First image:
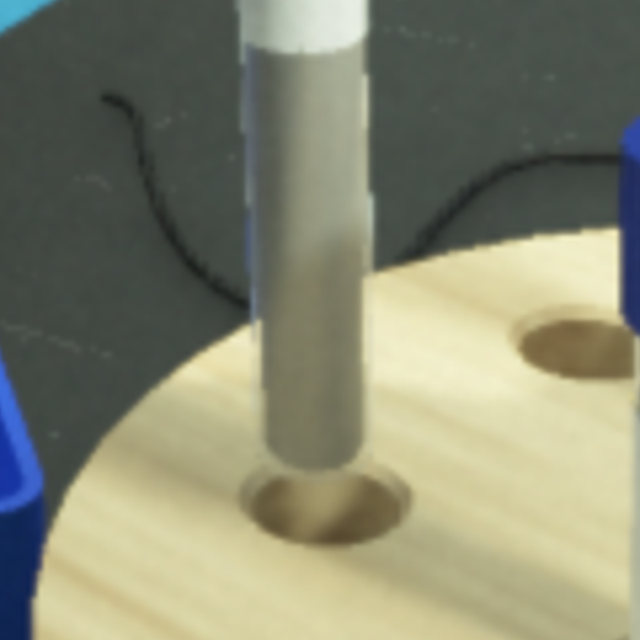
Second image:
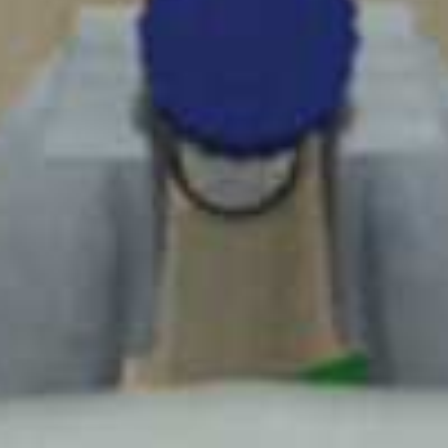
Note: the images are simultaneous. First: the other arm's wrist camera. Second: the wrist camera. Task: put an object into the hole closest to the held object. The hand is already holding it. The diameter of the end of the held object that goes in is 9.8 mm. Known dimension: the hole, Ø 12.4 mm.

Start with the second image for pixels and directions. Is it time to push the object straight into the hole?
Yes. It's lined up and straight, so slide it straight in.

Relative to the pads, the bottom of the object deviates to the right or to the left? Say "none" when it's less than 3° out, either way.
none
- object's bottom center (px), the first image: x=315, y=455
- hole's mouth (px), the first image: x=325, y=497
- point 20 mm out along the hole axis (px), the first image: x=320, y=280
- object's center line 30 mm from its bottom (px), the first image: x=305, y=123
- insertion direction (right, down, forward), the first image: [0.06, 0.95, 0.30]
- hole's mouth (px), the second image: x=235, y=148
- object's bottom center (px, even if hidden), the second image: x=235, y=154
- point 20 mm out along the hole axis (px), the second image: x=234, y=125
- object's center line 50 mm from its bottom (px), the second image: x=242, y=89
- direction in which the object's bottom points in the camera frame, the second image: [0.00, 0.07, 1.00]
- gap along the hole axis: 4 mm
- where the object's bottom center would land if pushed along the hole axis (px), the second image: x=235, y=157
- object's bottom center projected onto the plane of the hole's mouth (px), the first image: x=316, y=494
